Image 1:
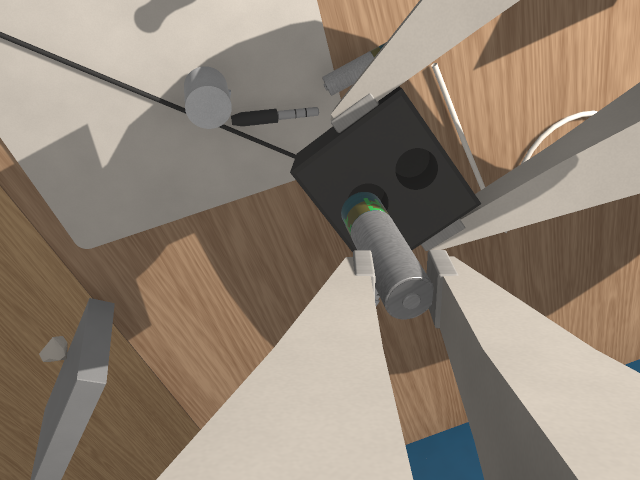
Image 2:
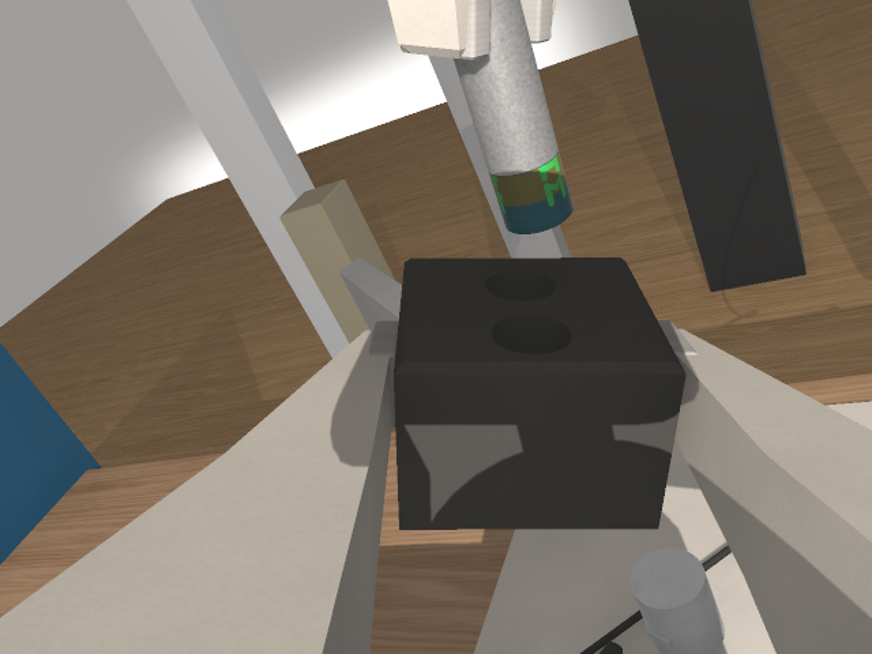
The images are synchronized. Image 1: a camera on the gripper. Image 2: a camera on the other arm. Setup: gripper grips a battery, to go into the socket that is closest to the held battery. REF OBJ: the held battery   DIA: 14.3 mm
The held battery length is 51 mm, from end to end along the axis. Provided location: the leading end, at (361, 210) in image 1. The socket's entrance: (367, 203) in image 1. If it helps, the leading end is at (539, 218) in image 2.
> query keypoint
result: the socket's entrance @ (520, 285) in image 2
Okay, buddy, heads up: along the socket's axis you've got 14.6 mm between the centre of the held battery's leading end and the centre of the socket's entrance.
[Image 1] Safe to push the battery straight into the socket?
Not yet. Swing the battery's back end 10.8° left and 15.1° towards the camera, pivoting on its leading end. Shift the battery 2.7 mm right and 2.4 mm away from the camera. Then slide it straight in.
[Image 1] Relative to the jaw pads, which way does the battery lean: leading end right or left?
Left
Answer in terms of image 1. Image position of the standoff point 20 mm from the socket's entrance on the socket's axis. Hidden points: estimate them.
(371, 220)
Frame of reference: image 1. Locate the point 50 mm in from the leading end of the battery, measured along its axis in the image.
(410, 299)
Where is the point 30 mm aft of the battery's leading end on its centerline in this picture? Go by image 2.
(499, 76)
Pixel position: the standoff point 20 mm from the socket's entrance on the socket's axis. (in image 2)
(525, 194)
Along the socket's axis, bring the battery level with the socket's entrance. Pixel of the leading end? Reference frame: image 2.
(535, 282)
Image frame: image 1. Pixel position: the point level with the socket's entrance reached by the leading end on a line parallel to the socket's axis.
(359, 198)
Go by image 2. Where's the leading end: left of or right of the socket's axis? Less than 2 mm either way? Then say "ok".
Right
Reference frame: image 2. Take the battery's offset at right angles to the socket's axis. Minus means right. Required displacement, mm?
3.1 mm
